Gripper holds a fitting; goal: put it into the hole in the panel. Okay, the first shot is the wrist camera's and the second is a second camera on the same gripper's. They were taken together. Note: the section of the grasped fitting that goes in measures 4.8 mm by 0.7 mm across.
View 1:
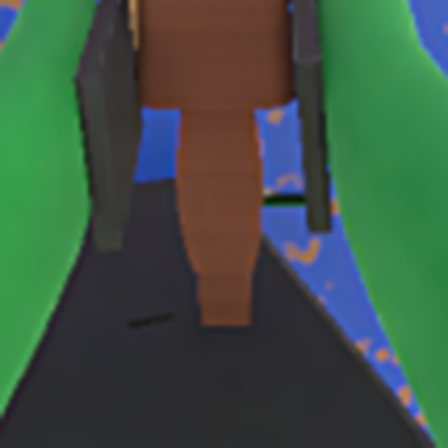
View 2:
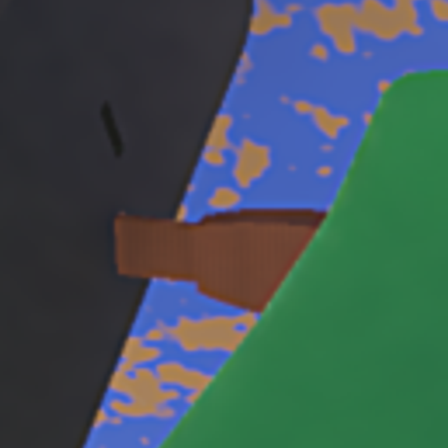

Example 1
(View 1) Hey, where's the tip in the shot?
(226, 323)
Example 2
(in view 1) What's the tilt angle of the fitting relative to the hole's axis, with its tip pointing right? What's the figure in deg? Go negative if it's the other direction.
-2
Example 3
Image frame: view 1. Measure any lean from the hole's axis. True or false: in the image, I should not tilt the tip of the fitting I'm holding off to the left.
True
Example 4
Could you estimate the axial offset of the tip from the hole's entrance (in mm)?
1.2
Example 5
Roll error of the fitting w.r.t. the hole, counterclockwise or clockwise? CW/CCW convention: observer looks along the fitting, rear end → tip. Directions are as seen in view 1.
Clockwise
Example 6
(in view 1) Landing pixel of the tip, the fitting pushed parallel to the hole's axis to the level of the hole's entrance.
(227, 335)
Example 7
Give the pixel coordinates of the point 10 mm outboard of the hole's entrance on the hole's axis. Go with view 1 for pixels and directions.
(142, 225)
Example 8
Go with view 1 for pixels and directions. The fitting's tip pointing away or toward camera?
away
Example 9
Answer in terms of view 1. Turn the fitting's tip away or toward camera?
toward
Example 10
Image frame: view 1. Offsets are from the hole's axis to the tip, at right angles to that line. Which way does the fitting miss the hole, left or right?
right
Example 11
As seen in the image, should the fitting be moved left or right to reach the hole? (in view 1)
Left
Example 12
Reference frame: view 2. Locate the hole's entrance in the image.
(112, 130)
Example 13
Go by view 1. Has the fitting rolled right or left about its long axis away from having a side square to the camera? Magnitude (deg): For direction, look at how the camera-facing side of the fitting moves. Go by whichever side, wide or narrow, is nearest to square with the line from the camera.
Hard to tell from this view: probably between 33° left and 6° right. I'd look again from closer, or from another side.
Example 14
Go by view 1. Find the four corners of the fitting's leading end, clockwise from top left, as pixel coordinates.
(201, 321), (251, 321), (250, 325), (201, 326)
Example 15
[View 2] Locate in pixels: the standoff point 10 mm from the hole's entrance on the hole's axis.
(243, 127)
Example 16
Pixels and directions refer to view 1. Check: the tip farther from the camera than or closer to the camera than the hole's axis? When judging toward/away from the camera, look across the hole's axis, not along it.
Closer
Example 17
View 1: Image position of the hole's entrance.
(153, 320)
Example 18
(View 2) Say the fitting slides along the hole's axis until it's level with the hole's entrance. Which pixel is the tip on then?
(102, 244)
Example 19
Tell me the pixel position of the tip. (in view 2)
(118, 244)
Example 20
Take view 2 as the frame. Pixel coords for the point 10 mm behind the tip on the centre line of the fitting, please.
(245, 258)
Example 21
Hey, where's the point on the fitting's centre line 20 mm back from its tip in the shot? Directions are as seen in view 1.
(218, 138)
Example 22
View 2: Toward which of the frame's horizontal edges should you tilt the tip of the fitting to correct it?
Toward the bottom edge
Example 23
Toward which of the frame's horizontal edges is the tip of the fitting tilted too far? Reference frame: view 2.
Toward the top edge
